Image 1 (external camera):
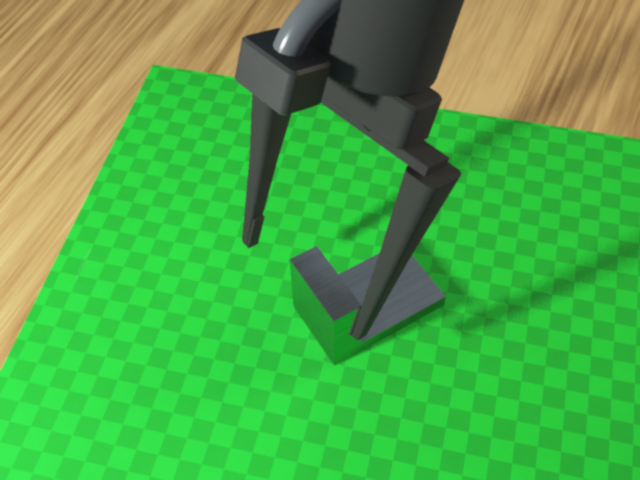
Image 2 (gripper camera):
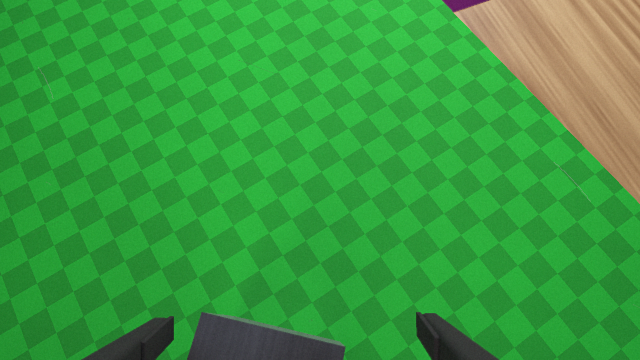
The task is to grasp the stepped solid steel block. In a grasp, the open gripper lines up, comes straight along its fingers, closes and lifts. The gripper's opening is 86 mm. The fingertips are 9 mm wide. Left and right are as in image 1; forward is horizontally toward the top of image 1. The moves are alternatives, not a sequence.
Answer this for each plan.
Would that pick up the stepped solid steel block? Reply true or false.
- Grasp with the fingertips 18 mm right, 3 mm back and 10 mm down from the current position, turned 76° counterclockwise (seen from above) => true
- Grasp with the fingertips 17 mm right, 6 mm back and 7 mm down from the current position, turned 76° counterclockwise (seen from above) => true
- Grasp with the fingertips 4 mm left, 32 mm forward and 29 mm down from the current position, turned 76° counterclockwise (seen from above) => false
